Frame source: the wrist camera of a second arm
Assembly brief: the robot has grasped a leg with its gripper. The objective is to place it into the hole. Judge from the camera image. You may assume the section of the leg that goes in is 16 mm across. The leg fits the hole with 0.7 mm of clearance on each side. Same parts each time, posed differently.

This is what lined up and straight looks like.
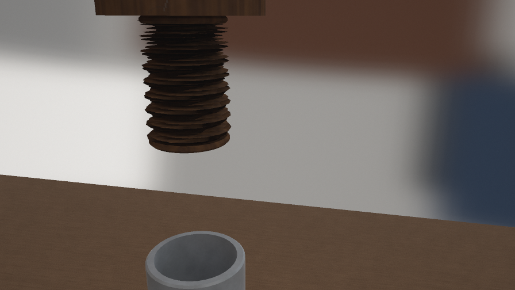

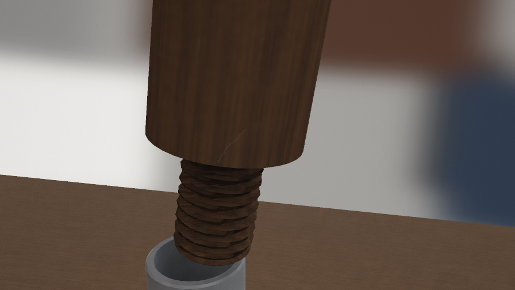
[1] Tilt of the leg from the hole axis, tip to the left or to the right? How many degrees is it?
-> 8° left
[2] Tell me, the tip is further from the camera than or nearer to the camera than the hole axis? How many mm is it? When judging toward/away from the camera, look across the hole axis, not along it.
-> 3.3 mm nearer
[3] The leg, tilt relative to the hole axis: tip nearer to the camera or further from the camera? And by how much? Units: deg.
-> 3° further
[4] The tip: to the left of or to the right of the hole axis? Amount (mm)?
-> 3.6 mm right
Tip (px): [212, 243]
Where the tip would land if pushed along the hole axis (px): [213, 263]
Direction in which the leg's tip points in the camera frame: [-0.14, 0.93, 0.33]

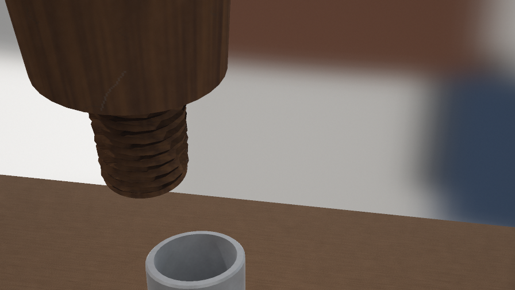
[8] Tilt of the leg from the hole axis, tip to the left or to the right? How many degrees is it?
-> 0°
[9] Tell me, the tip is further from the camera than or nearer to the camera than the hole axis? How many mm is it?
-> 1.4 mm nearer
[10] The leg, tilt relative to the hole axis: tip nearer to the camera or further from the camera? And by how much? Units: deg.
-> 22° further
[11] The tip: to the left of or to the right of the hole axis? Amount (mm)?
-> 8.5 mm left
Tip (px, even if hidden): [146, 169]
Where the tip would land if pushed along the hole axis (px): [154, 264]
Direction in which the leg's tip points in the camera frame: [-0.09, 0.76, 0.64]
